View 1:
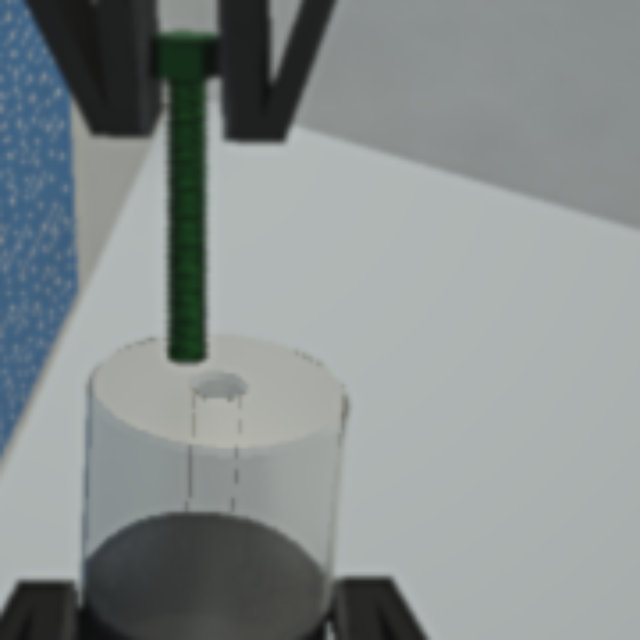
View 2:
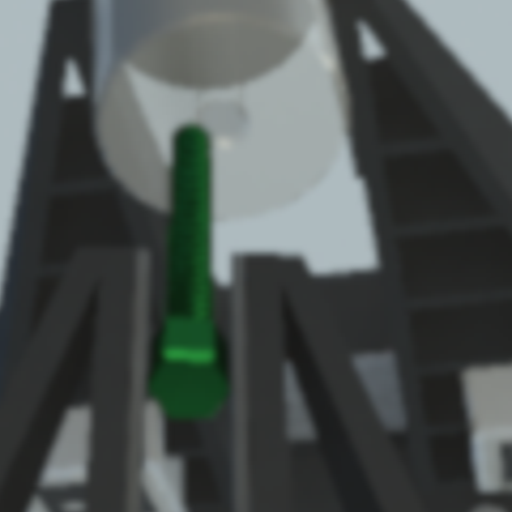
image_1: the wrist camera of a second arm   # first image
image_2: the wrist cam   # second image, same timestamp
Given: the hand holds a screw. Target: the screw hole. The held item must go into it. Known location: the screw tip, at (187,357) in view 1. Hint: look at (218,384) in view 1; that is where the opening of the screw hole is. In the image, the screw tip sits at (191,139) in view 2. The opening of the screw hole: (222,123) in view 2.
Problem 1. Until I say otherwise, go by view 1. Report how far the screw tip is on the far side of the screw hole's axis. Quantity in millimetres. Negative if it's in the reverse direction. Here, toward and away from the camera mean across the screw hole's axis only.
0.4
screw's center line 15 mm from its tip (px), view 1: (186,145)
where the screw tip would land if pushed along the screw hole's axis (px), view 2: (189,123)
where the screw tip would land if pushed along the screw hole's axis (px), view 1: (185,379)

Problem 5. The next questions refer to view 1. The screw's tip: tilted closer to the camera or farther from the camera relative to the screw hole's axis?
closer
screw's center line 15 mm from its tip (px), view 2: (189,293)
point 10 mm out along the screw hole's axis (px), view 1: (227,248)
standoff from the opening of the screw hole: 1.7 mm

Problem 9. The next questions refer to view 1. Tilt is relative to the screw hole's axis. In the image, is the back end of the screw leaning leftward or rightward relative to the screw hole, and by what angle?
Leftward, 3°

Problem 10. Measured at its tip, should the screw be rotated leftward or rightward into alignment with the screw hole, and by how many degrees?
Leftward, 3°
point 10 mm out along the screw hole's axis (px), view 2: (234,224)
